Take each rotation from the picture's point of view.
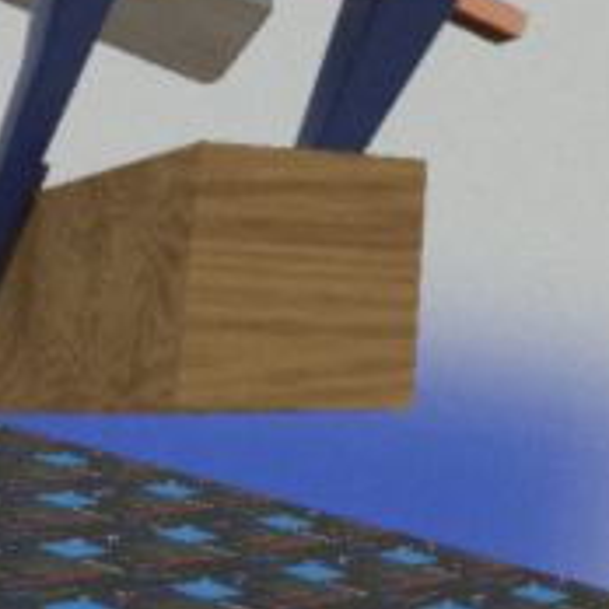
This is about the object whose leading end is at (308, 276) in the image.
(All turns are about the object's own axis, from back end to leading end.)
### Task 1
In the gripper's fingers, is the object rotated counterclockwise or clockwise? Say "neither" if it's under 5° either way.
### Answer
Counterclockwise
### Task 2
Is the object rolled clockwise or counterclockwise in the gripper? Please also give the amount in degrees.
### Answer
Counterclockwise, 17°
